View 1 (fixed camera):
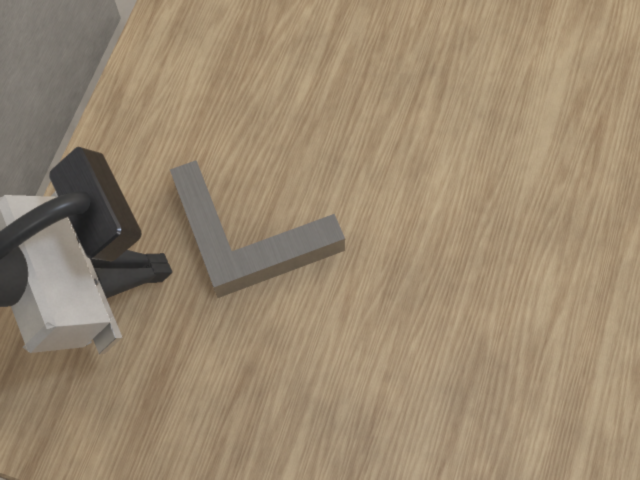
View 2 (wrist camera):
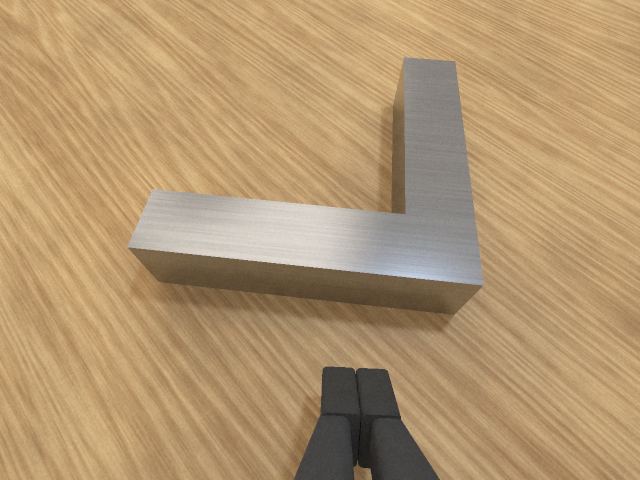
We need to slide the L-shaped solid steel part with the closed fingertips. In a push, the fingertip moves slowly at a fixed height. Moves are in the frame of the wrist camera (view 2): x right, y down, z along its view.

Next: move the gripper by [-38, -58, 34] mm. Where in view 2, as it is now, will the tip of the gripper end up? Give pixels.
[238, 191]

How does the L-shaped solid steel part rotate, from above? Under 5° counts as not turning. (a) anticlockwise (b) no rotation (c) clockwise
c
